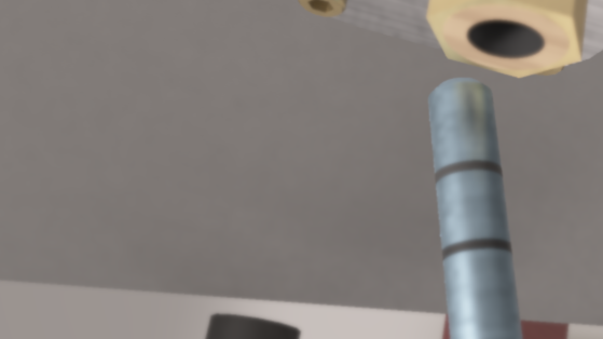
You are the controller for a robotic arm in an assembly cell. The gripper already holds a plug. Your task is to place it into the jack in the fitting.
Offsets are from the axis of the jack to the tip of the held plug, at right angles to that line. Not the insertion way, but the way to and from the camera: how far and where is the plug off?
9.9 mm too far from the camera
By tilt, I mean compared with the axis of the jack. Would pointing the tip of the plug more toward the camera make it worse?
No
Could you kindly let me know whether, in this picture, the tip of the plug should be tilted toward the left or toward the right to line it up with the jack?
The tip should be tilted toward the right.
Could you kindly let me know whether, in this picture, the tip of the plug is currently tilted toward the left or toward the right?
The tip is tilted toward the left.
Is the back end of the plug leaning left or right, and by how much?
Right, 14°
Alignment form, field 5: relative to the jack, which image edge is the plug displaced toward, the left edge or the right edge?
Left edge
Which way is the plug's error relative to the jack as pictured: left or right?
Left
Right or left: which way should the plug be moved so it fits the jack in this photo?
right
